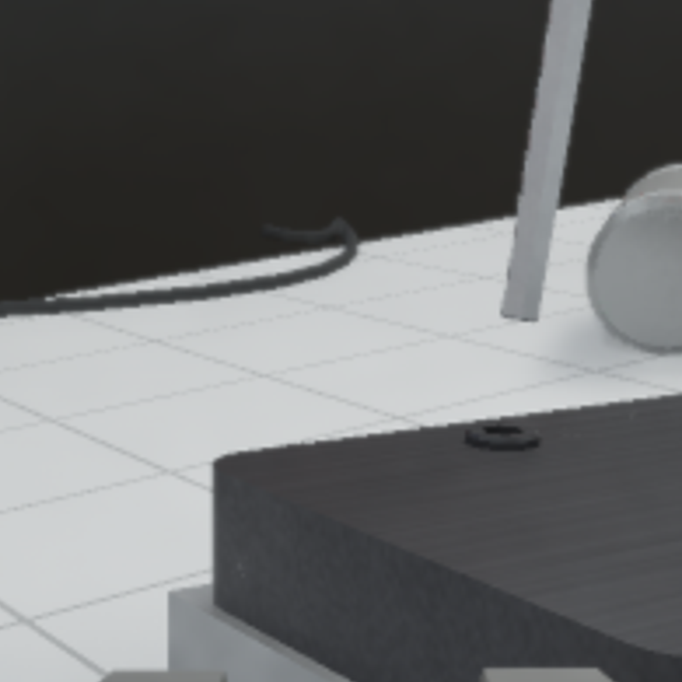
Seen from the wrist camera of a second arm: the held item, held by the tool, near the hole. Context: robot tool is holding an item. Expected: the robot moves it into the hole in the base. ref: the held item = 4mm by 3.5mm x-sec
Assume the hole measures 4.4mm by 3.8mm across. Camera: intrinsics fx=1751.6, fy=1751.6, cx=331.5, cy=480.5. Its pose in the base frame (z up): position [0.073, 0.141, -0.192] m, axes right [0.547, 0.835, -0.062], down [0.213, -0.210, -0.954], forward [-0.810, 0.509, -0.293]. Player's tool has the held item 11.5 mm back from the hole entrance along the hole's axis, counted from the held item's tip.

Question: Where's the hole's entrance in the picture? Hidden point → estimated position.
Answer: (502, 430)

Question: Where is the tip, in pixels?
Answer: (518, 320)

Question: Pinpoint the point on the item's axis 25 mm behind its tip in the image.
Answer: (561, 59)

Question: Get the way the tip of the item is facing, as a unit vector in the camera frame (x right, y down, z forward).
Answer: [-0.15, 0.98, 0.10]

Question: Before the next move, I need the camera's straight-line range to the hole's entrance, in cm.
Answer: 17.5 cm

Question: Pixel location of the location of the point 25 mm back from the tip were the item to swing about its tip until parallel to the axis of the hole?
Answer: (529, 53)

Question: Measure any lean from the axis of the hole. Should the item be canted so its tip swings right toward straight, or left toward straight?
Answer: Right

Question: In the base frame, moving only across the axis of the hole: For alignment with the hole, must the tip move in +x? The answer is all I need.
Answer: No

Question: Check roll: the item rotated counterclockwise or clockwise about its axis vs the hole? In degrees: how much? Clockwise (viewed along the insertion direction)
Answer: Can't tell exactly from this view: somewhere between 12 deg clockwise and 27 deg counterclockwise. A closer look or another angle would help.

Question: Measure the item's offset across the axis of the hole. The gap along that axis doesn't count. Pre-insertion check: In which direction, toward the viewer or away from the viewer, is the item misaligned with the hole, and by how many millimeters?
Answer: Toward the viewer, 2.8 mm

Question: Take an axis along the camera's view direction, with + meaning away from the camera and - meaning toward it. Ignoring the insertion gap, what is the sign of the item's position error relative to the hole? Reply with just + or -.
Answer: -

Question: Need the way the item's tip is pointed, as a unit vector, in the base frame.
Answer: [0.05, -0.29, -0.96]

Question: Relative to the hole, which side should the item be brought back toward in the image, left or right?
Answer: Left

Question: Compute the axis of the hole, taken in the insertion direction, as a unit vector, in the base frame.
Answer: [0.00, -0.09, -1.00]

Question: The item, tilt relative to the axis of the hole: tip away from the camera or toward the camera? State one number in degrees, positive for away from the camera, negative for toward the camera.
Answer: -9
